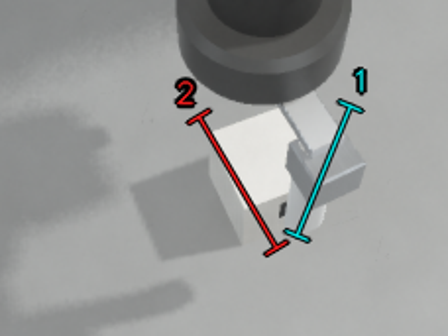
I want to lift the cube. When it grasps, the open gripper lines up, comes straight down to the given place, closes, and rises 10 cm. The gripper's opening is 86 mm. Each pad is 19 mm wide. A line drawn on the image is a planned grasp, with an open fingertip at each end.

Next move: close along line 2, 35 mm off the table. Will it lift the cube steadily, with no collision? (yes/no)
yes
